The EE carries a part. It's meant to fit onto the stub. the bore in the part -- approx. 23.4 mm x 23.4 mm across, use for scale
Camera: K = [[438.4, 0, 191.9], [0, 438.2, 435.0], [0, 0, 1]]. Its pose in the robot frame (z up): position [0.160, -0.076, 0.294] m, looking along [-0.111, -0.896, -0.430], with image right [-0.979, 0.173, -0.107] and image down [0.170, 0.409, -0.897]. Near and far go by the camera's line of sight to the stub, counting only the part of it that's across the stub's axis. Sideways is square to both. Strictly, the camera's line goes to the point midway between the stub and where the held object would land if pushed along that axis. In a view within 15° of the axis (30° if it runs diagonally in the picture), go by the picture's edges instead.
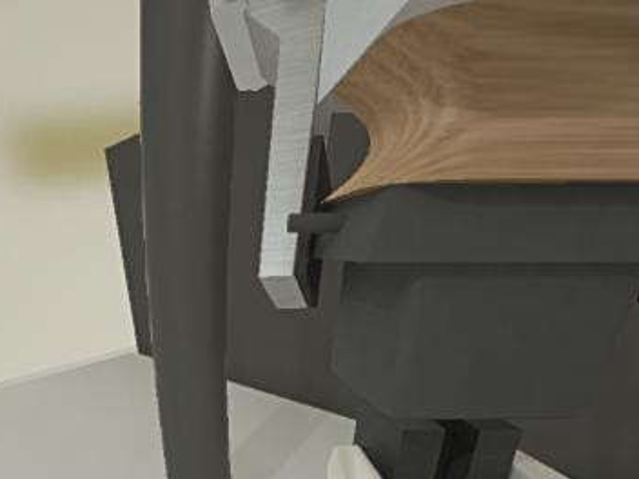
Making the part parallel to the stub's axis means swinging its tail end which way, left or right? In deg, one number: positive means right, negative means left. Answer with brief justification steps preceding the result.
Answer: Leading end at [438, 388]
50 mm back along its center line: [511, 68]
If it were straight, that would be at [512, 68]
The difference has a component of 0.2 px left
At about 8.09 px/mm, that's 0.2 / 8.09 = 0.0 mm
Its tail end leans asin(0.0 / 50) = 0° that way
Answer: 0
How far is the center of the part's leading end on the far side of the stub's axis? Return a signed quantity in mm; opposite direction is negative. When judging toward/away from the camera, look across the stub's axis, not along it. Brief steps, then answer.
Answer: Leading end at [438, 388], stub at [432, 409]
Gap along the axis ≈ 6.1 mm
Pushed straight on, it lands at [432, 417]
Its miss has a component of 8.0 px toward the camera
Scale that way ≈ 1.49 px/mm
Offset = 8.0 / 1.49 = 5.4 mm
Answer: -5.4
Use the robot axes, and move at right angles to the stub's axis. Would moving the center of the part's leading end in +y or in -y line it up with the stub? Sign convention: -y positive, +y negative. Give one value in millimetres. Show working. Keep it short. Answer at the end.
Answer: Move right ≈ -0.2 mm, along [-0.76, 0.65, -0.07]
Move away from the camera ≈ 5.4 mm, along [-0.64, -0.76, -0.09]
y: -0.2 × 0.65 + 5.4 × -0.76 = -4.2 mm
Answer: 4.2
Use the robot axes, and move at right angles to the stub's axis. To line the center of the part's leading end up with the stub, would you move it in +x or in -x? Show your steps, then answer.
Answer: Move right ≈ -0.2 mm, along [-0.76, 0.65, -0.07]
Move away from the camera ≈ 5.4 mm, along [-0.64, -0.76, -0.09]
x: -0.2 × -0.76 + 5.4 × -0.64 = -3.3 mm
Answer: -x
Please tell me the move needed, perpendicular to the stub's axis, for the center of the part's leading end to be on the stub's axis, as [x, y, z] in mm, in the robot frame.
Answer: [-3.3, -4.2, -0.5]
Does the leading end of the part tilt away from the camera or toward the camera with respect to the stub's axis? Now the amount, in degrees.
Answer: 0°
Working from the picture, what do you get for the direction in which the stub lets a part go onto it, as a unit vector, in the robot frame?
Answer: [0.11, 0.02, -0.99]
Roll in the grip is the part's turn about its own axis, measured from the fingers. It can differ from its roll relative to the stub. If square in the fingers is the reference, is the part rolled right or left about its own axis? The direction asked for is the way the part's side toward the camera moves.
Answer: Right
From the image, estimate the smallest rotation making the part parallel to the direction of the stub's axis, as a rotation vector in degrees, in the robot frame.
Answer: [0, 0, 0]
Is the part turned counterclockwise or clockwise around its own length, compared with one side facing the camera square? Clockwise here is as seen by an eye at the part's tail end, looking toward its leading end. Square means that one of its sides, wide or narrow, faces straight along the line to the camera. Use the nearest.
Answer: Counterclockwise
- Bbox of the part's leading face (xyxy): [328, 367, 598, 419]
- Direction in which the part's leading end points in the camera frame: [0.00, 0.92, 0.39]
